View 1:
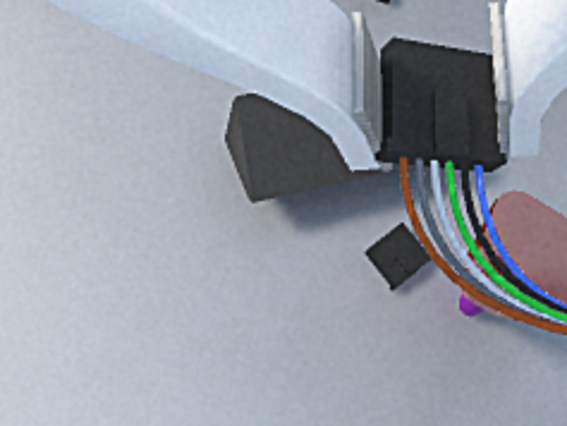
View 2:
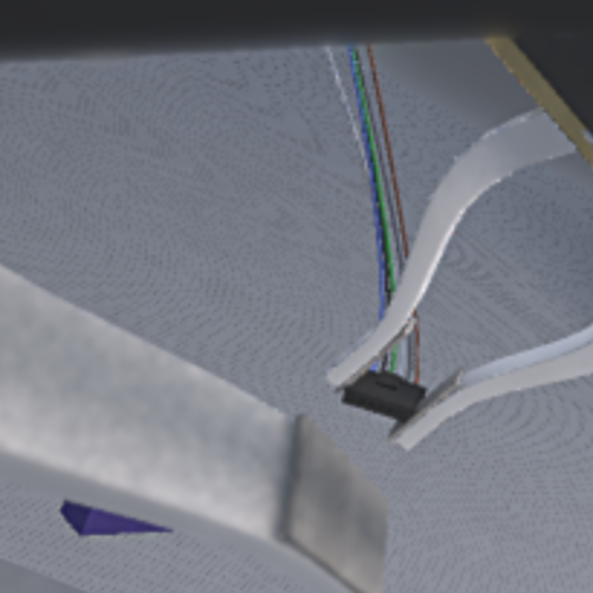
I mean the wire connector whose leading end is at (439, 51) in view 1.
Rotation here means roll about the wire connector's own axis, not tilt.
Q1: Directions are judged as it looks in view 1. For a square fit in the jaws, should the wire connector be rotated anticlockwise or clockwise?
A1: anticlockwise

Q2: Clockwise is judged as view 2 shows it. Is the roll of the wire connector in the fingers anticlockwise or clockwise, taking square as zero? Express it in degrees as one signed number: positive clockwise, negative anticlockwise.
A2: -29

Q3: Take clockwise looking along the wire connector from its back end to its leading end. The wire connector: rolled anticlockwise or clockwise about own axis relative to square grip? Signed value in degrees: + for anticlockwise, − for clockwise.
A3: -29

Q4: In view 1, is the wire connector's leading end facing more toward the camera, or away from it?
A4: away
